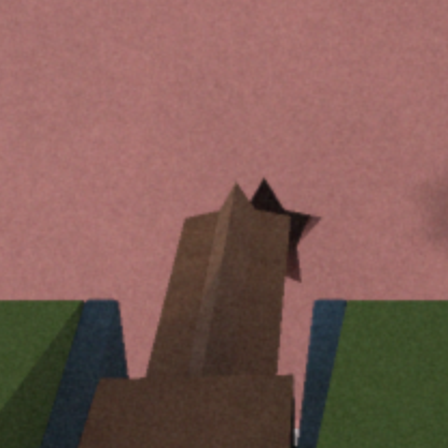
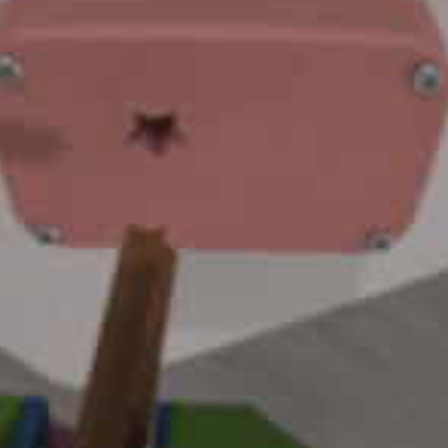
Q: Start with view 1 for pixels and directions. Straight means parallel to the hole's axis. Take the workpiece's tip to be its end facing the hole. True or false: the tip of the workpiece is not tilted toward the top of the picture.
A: False

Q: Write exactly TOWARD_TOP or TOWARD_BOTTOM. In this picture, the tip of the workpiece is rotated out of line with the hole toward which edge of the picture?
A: TOWARD_TOP

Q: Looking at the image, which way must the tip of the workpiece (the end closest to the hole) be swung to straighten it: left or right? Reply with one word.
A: right

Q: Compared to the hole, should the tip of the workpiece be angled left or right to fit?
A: Right.

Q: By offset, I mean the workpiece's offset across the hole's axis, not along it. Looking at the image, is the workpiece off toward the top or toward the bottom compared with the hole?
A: It's off toward the top of the image.

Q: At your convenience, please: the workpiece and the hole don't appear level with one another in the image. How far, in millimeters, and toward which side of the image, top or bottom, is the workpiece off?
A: Toward the top, 3.8 mm

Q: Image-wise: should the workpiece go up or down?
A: Down
